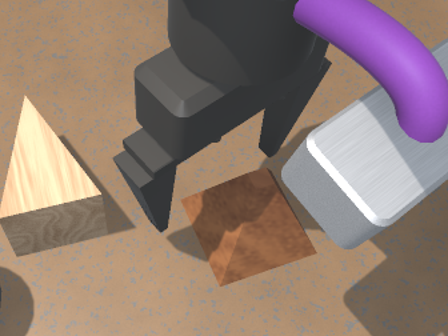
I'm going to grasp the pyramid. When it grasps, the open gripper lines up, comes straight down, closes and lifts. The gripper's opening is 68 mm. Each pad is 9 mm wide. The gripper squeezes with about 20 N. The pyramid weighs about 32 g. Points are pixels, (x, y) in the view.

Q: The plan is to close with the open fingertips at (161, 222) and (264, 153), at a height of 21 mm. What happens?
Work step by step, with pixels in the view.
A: Way in: clear.
The fingers overlap it by 8 mm from their tips.
They meet a corner or a slope.
That's too steep for friction to hold.
Answer: It slips out as the fingers close.
